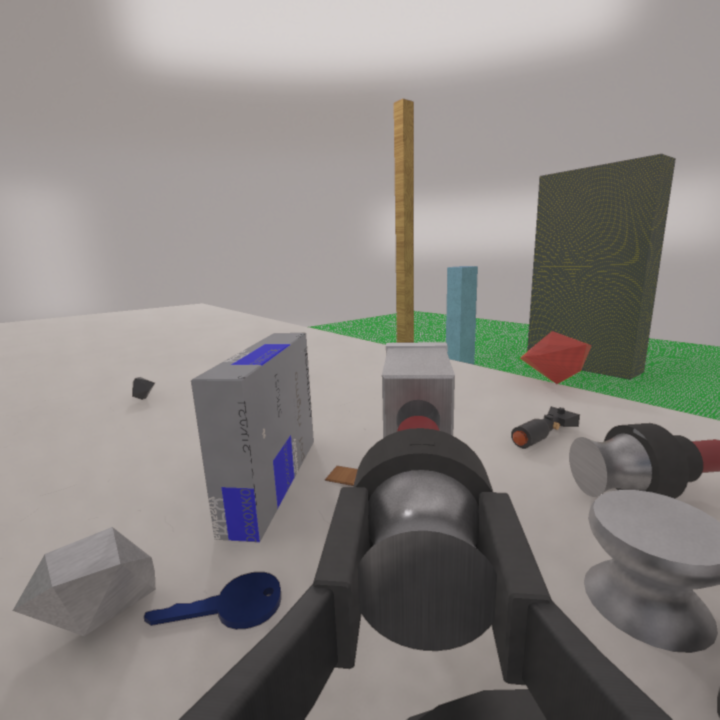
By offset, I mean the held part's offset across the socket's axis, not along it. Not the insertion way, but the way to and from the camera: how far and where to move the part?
3 mm closer to the camera
